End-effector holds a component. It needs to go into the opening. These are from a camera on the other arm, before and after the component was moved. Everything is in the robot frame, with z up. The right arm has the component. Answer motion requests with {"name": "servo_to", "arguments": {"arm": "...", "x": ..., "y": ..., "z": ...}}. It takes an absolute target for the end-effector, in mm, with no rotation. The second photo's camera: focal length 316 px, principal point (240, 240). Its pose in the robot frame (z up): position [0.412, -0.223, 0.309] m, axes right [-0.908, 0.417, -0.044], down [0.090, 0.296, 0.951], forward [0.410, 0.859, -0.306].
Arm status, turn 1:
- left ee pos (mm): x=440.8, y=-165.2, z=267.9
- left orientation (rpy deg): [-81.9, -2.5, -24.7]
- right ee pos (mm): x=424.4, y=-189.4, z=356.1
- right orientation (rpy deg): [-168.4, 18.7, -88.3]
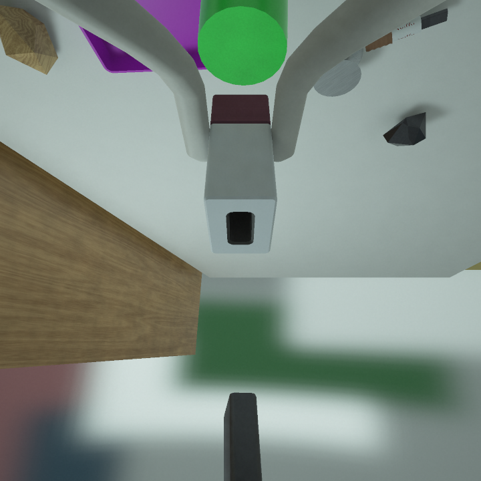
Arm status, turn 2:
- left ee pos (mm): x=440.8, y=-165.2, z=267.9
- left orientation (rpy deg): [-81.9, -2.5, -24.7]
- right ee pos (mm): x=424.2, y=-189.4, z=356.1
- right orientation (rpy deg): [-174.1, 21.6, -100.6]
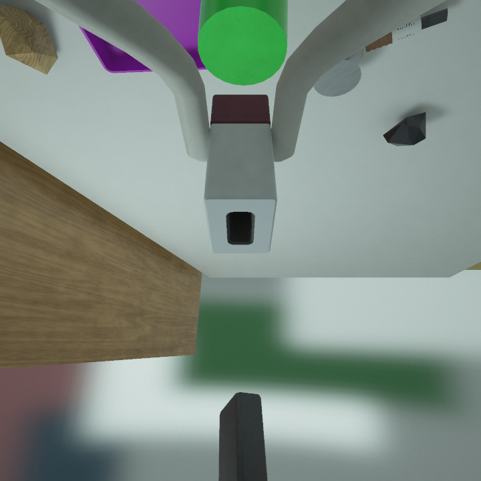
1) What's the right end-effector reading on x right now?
424.2

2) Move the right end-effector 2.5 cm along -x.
{"name": "servo_to", "arguments": {"arm": "right", "x": 399.2, "y": -189.4, "z": 356.1}}
